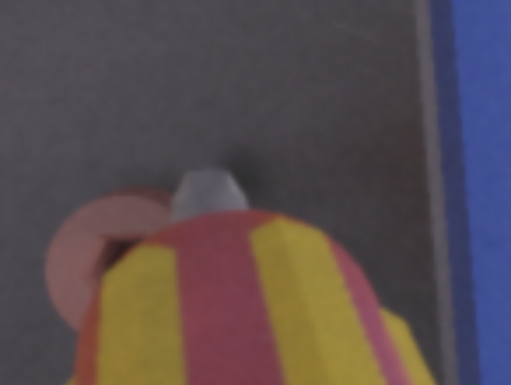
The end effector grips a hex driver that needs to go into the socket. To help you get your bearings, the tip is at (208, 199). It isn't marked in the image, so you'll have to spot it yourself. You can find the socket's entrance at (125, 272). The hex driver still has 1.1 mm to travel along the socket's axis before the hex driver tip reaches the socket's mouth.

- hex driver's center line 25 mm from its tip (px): (219, 263)
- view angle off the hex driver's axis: 15°
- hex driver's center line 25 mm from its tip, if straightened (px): (147, 242)
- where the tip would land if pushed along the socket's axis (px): (210, 197)
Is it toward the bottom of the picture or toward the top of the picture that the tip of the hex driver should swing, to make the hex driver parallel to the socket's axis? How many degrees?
6° down
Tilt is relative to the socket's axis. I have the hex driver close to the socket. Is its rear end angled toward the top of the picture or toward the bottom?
Bottom
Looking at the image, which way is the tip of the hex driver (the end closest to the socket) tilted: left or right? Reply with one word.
left
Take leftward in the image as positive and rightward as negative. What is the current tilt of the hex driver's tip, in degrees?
15°
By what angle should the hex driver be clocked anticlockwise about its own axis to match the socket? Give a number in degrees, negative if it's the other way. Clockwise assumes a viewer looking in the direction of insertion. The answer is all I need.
3
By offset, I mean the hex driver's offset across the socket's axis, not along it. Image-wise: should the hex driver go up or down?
Down
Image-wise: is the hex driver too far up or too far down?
Too far up
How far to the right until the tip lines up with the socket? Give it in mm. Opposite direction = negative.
-9.6
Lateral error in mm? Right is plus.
9.6 mm
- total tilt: 16°
